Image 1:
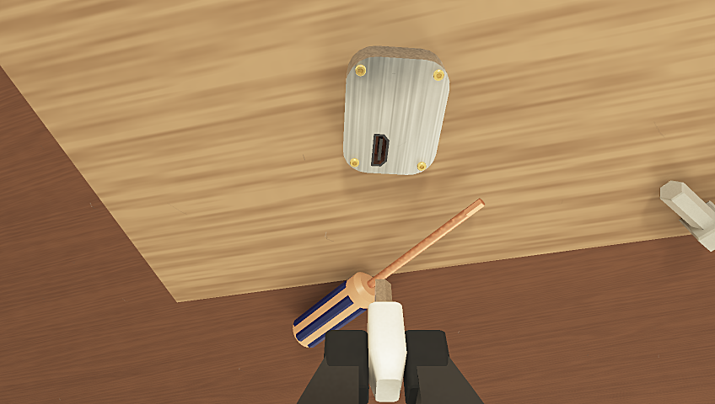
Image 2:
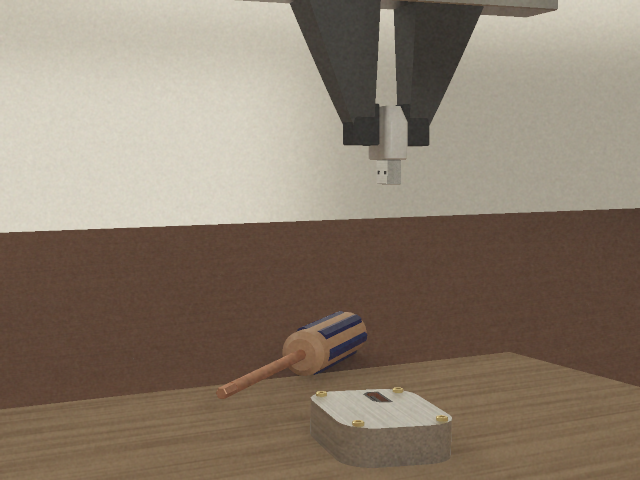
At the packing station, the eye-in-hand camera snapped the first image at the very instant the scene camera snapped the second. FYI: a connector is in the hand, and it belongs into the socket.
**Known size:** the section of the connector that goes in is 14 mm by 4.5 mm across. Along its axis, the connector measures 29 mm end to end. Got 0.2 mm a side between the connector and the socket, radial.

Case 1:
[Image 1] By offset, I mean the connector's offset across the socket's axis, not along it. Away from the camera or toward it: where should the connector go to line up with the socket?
Toward it
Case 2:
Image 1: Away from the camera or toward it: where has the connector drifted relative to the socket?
Away from it
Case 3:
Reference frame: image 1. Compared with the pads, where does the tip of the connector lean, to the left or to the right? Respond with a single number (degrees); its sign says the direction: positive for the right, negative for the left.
0
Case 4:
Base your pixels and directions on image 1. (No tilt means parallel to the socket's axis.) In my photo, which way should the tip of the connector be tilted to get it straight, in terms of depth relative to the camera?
Away from the camera
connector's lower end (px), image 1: (382, 293)
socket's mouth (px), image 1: (380, 150)
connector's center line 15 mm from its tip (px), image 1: (384, 340)
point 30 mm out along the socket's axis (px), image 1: (383, 190)
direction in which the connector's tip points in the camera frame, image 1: [0.00, -0.64, 0.77]
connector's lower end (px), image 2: (387, 184)
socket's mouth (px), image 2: (376, 397)
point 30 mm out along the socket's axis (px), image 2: (378, 317)
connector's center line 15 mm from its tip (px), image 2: (387, 143)
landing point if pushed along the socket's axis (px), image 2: (381, 396)
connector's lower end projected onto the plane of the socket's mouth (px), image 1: (374, 152)
